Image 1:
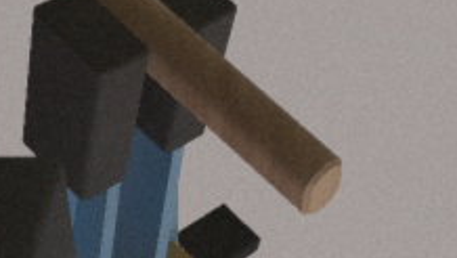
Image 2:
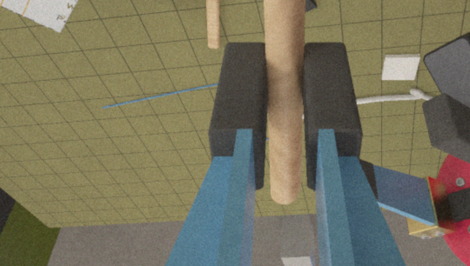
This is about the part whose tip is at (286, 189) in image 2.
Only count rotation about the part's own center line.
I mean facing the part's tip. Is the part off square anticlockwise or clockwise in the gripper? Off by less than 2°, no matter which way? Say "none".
anticlockwise

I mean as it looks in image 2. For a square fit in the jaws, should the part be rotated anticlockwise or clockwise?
anticlockwise

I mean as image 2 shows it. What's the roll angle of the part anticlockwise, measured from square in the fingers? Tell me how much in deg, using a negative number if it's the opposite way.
-14
